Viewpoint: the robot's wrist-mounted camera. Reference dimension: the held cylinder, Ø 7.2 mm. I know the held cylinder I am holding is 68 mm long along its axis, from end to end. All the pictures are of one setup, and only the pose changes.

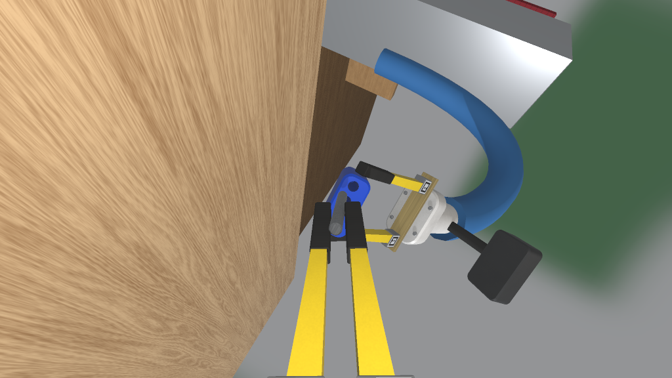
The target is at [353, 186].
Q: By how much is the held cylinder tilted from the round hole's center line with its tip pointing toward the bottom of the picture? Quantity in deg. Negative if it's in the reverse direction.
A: 0
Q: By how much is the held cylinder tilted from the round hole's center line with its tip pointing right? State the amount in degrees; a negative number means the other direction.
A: 4
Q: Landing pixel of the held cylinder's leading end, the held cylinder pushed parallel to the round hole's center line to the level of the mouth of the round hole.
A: [342, 193]

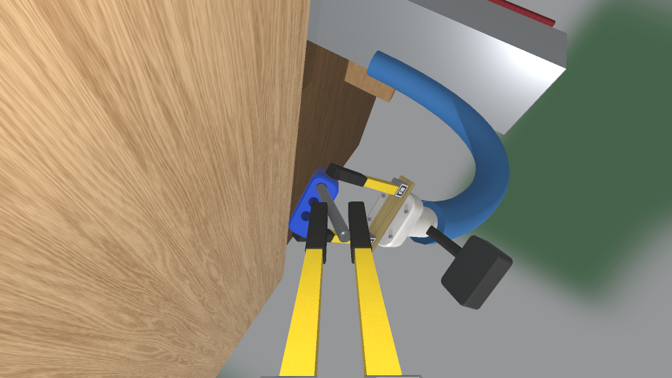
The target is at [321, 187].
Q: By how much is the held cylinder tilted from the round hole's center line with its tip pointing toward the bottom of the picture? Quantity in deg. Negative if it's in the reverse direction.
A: -10
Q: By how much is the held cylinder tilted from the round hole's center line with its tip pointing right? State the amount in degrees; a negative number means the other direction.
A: -14
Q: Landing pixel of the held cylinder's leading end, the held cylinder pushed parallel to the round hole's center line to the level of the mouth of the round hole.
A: [321, 185]

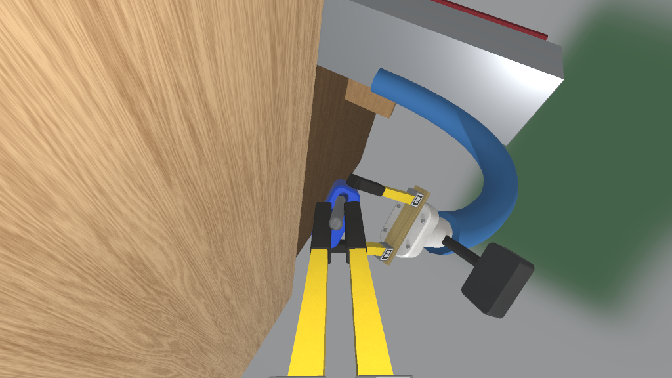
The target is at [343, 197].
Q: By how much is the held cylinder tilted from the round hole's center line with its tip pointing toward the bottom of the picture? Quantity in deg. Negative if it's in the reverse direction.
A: 2
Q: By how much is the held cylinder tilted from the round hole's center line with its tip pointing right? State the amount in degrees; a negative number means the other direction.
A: 3
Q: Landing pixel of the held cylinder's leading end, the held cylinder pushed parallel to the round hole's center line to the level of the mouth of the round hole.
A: [340, 197]

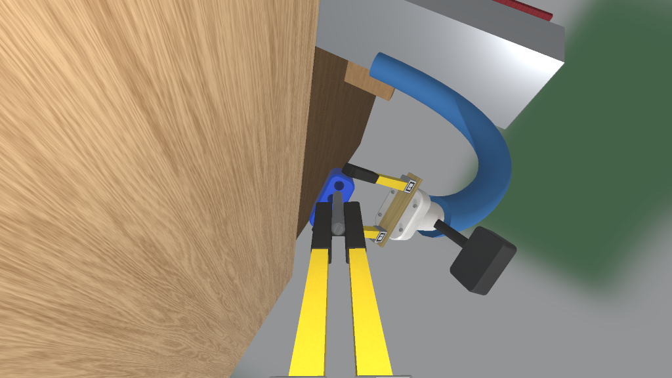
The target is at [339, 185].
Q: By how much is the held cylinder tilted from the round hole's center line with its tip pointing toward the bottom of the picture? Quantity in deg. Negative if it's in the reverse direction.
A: 0
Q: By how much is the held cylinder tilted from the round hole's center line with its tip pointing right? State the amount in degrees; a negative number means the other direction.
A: 0
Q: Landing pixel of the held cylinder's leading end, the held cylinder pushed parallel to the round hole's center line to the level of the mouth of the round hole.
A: [337, 186]

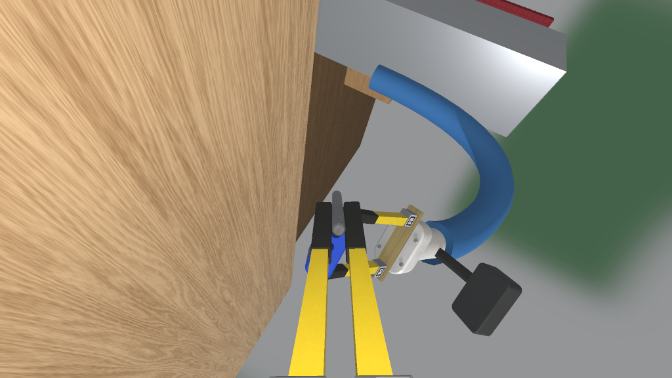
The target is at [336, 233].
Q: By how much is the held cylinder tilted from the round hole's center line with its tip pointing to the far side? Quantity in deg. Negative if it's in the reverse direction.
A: 0
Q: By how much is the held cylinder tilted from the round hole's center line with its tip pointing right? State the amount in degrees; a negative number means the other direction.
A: -1
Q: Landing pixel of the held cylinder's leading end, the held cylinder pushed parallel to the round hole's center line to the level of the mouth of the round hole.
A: [336, 193]

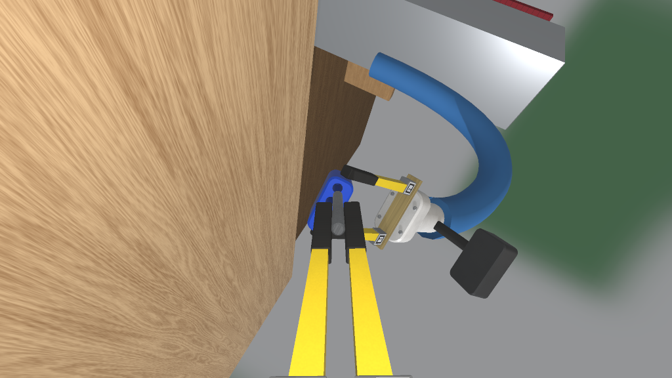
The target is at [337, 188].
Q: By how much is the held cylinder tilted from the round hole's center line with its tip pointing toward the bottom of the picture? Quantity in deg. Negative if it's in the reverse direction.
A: 0
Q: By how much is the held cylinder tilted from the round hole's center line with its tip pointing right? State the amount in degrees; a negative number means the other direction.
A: 0
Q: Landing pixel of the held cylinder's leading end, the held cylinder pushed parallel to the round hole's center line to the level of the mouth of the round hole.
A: [337, 188]

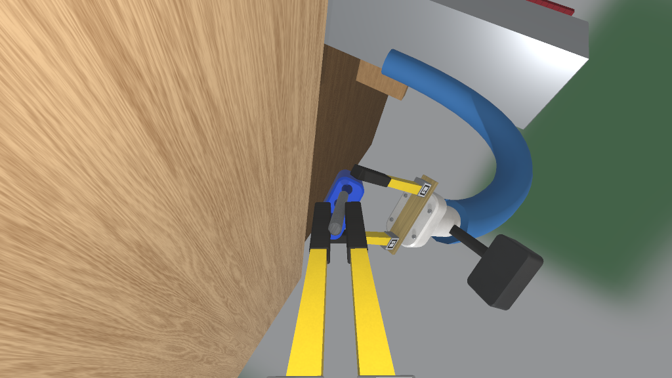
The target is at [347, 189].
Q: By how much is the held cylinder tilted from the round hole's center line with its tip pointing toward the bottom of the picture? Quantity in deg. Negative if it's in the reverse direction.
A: 0
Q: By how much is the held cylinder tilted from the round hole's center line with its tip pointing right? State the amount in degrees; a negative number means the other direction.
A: 3
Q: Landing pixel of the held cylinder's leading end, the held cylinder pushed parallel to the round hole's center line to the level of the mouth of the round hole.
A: [343, 193]

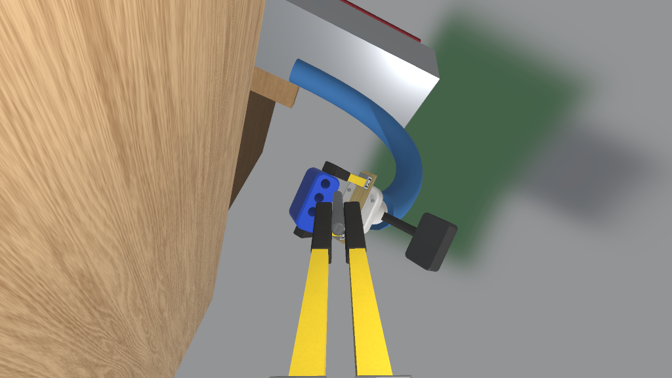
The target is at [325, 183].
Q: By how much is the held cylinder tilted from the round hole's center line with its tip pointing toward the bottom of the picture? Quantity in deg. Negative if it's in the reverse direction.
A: -2
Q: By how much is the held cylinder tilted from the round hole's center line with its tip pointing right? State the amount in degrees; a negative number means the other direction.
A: 20
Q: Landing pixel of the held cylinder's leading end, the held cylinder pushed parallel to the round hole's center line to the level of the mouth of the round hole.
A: [325, 187]
